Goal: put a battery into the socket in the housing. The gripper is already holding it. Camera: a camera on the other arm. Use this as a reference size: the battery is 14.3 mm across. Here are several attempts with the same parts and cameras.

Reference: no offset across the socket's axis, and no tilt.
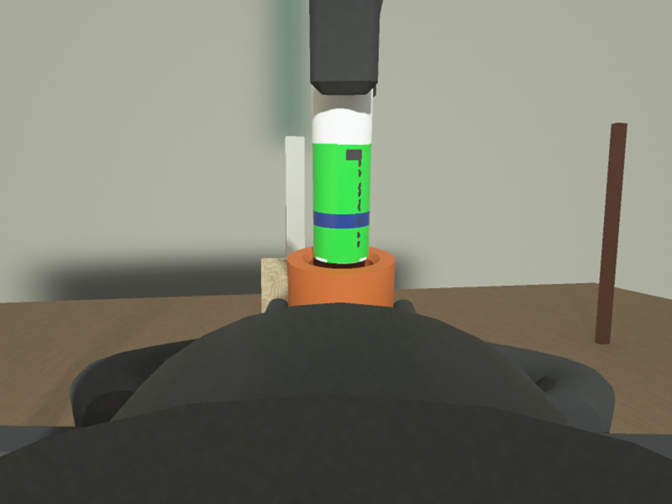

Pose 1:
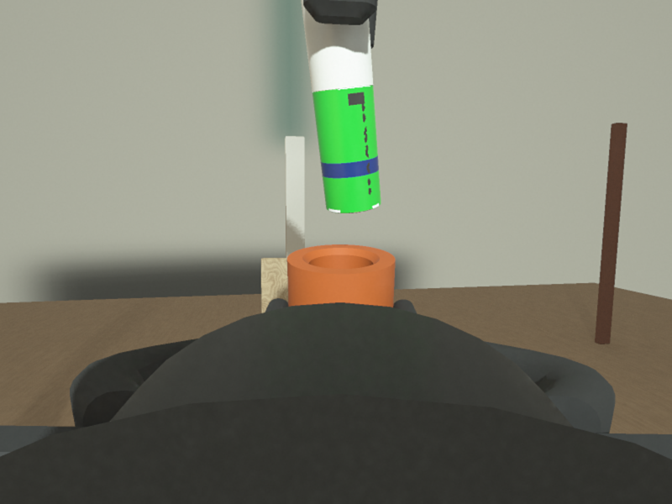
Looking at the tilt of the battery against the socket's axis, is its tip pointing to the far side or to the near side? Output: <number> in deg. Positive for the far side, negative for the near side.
+7
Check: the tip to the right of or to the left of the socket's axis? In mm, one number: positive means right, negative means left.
+3
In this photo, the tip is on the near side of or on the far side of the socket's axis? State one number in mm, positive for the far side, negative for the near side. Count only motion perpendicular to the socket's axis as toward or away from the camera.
+3
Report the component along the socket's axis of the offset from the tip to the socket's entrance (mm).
13 mm

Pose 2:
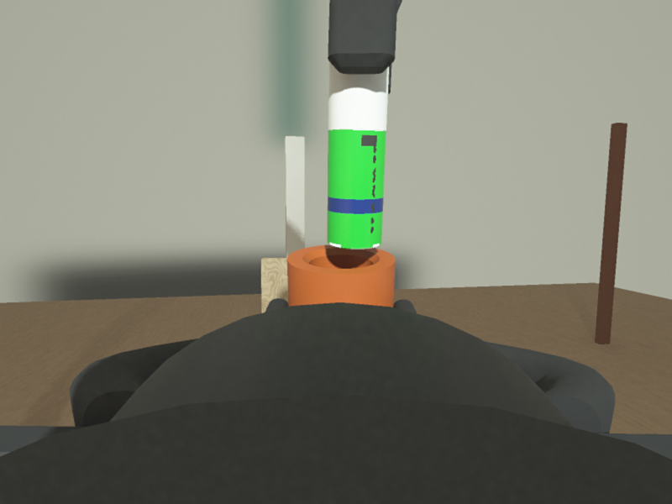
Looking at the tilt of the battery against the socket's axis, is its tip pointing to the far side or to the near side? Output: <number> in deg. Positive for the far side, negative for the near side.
-1
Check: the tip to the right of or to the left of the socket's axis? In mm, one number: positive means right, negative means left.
+3
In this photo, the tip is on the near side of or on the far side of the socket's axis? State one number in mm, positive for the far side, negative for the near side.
+2
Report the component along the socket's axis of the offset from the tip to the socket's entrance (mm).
3 mm

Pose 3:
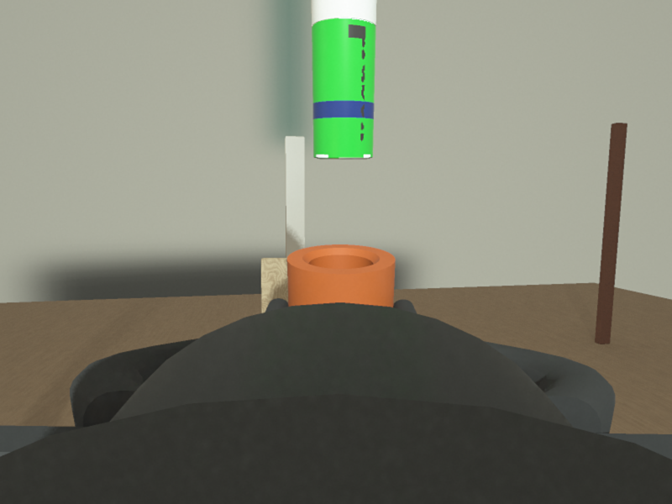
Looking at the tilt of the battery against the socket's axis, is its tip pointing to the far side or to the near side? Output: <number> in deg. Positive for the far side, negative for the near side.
0
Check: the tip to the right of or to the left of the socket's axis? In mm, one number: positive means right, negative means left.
0
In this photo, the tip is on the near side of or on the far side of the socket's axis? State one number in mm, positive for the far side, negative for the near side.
-1
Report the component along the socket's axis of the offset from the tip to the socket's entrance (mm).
25 mm

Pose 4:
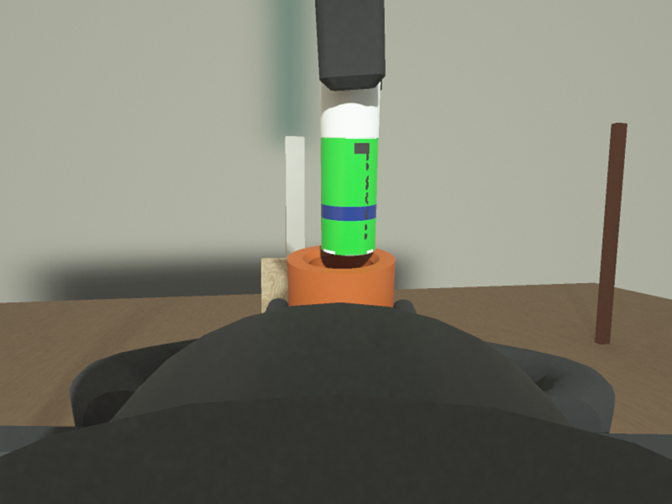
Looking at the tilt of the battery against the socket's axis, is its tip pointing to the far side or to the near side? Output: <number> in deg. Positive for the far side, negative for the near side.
0
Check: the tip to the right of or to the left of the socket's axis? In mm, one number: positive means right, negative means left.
+2
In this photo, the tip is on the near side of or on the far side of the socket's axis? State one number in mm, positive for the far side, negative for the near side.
+2
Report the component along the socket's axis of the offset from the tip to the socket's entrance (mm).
2 mm

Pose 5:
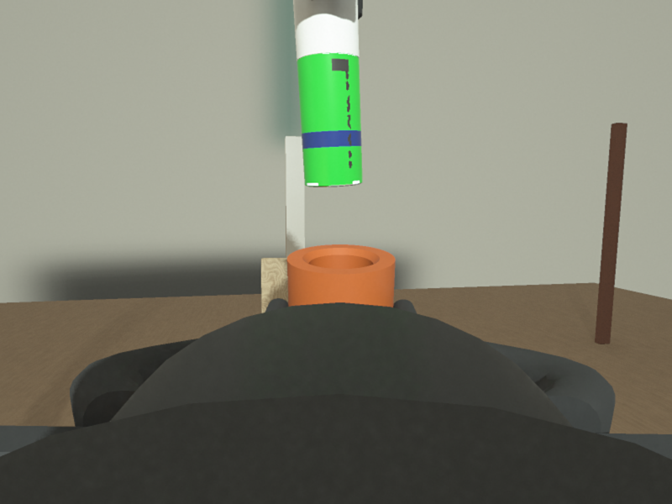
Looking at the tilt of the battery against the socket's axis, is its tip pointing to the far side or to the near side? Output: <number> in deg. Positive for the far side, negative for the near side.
-1
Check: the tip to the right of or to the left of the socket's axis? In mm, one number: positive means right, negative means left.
-2
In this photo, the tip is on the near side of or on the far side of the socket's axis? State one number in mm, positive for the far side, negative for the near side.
0
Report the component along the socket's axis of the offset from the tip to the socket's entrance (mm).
19 mm

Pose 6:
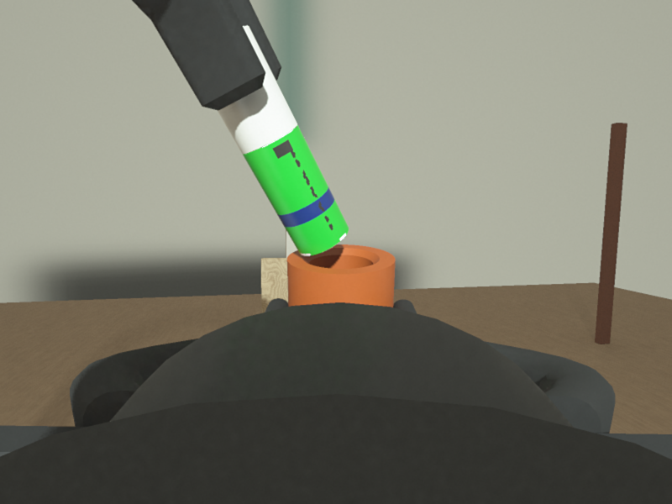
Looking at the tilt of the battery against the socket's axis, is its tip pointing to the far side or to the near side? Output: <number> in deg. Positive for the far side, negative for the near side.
+12
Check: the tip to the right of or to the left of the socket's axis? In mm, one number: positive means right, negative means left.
-4
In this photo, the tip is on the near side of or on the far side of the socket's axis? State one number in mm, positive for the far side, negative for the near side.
0
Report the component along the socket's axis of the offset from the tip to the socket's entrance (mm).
4 mm

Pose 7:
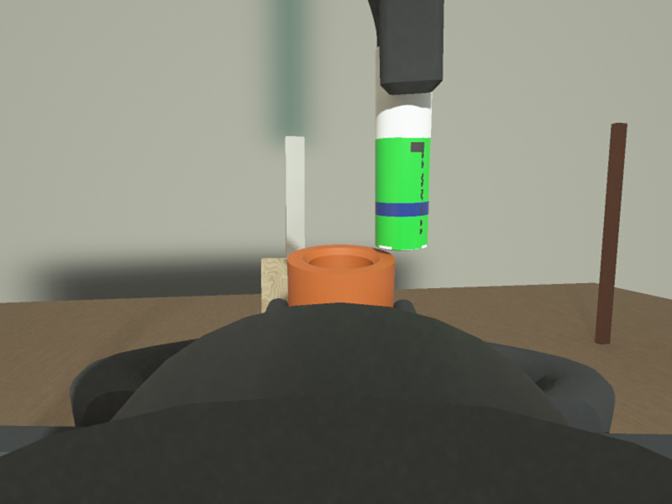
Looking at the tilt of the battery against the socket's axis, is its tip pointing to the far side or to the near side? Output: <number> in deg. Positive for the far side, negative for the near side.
-3
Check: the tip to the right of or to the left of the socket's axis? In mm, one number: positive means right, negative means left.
+16
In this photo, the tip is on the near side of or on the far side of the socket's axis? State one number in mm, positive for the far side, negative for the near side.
+8
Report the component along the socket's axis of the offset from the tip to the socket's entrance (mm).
1 mm
